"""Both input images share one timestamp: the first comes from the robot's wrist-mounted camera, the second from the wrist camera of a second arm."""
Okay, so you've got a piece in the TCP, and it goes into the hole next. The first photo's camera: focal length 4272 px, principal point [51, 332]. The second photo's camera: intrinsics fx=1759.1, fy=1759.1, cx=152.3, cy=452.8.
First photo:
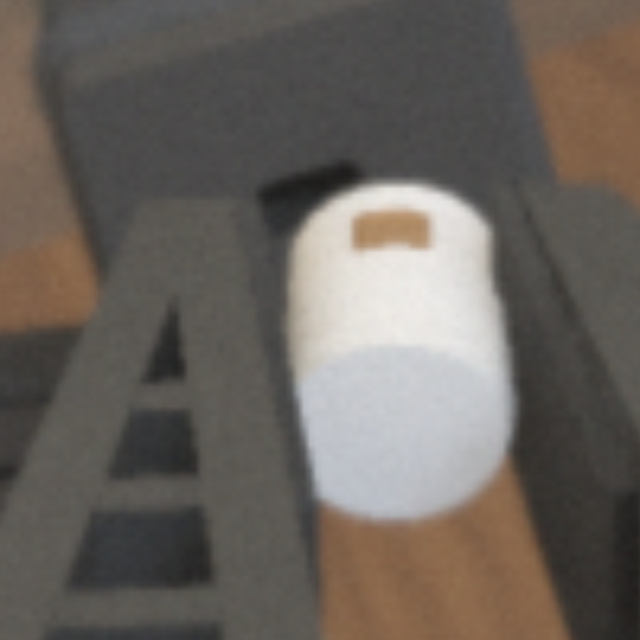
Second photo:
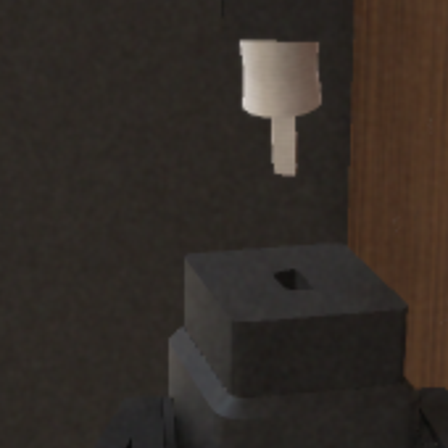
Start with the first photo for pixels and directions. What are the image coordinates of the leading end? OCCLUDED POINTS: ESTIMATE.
[395, 237]
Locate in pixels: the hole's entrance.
[312, 198]
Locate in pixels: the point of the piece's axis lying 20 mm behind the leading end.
[394, 343]
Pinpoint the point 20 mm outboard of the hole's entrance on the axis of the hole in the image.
[336, 325]
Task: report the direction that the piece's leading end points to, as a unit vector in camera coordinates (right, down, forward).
[0.08, -0.23, 0.97]
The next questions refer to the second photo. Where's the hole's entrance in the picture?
[291, 280]
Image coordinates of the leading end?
[284, 167]
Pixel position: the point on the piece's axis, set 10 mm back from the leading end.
[280, 59]
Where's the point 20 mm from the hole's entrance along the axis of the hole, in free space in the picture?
[297, 61]
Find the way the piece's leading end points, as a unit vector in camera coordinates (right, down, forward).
[0.08, 0.88, 0.47]
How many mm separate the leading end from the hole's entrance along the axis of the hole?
9.7 mm
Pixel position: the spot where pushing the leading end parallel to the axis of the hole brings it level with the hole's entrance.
[282, 269]
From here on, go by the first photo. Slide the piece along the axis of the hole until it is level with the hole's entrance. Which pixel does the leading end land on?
[380, 179]
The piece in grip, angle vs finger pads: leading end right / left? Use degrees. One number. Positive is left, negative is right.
-5
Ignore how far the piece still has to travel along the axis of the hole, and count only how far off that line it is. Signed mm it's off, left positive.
-3.2 mm
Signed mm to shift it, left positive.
3.2 mm
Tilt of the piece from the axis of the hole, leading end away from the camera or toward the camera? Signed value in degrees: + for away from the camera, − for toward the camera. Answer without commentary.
5
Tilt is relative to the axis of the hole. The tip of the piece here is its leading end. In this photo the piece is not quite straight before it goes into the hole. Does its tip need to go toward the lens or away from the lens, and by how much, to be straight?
Toward the lens, 5°
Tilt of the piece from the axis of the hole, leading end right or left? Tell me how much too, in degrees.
3° right
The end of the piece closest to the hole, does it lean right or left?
It leans right.
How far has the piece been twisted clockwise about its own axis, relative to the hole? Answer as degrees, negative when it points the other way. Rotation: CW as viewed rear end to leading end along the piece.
14
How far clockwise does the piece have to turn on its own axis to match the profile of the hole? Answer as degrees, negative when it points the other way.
-14
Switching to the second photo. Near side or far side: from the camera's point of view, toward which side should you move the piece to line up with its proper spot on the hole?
Near side
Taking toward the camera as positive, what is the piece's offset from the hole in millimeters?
-3.1 mm
